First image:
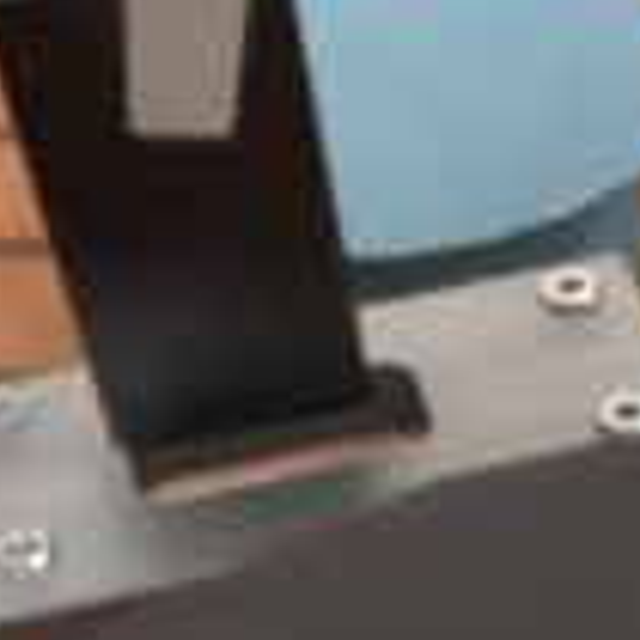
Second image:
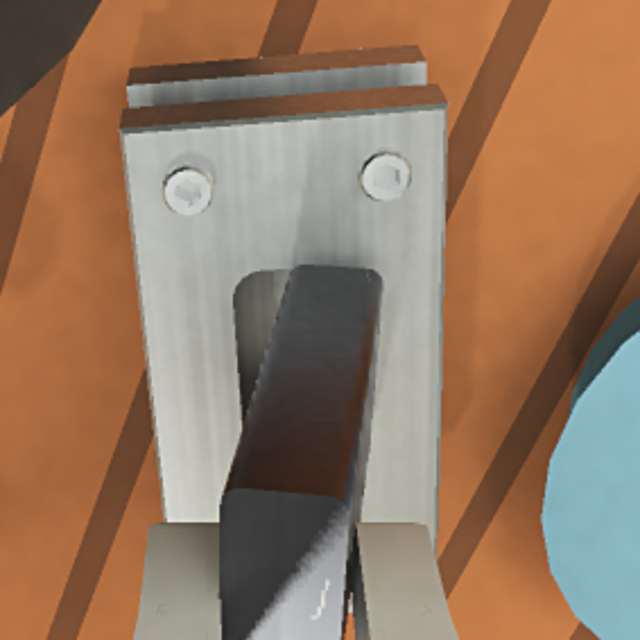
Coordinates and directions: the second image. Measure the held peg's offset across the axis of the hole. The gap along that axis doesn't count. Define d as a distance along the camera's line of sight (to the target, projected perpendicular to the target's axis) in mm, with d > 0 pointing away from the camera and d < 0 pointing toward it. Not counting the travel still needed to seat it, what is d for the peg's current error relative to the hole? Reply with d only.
-2
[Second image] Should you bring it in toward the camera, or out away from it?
Out away from it
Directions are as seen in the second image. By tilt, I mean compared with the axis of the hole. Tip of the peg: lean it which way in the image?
Left
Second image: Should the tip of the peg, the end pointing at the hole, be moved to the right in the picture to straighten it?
No
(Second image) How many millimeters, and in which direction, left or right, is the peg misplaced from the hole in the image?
3 mm, right
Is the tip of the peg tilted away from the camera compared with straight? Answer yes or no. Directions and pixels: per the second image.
yes
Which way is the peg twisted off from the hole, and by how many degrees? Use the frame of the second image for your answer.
Clockwise, 5°
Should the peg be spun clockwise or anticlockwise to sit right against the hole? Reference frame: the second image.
anticlockwise
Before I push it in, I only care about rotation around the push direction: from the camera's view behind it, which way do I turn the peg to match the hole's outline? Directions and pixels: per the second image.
Counterclockwise
